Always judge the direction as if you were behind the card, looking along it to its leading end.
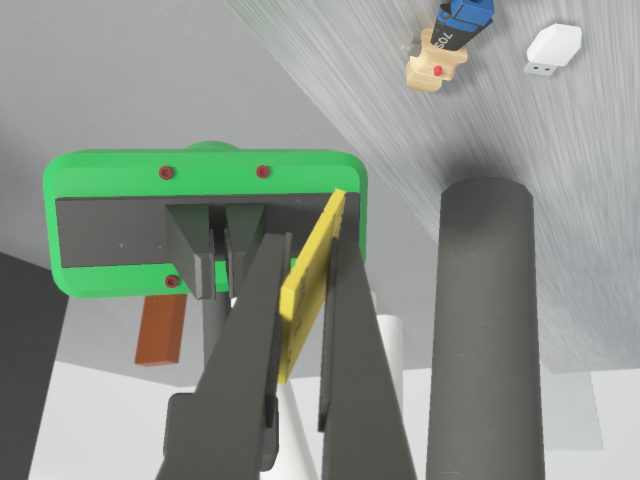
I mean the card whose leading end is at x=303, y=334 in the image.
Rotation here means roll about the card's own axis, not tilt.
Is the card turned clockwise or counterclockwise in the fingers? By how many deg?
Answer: clockwise, 18°
